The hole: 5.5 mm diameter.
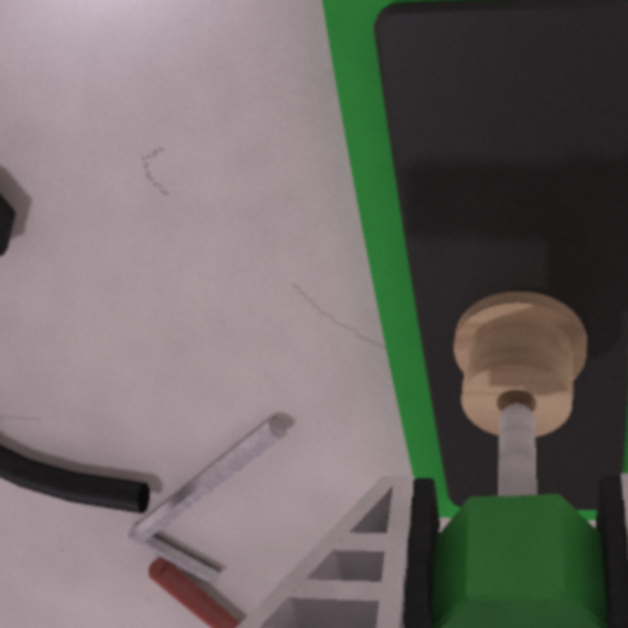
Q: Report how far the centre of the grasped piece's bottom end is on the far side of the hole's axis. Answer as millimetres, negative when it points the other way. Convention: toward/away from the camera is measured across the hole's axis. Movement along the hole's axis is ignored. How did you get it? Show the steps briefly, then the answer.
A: Tip at (516, 408), hole at (516, 403)
Gap along the axis ≈ 3.2 mm
Pushed straight in, it lands at (517, 390)
Its miss has a component of 13.0 px nearer to the camera
Scale that way ≈ 4.99 px/mm
Offset = 13.0 / 4.99 = 2.6 mm
So: -2.6
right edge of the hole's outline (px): (537, 404)
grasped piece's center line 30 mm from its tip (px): (518, 613)
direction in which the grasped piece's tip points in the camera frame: [0.00, -0.66, 0.75]
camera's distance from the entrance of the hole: 11.9 cm
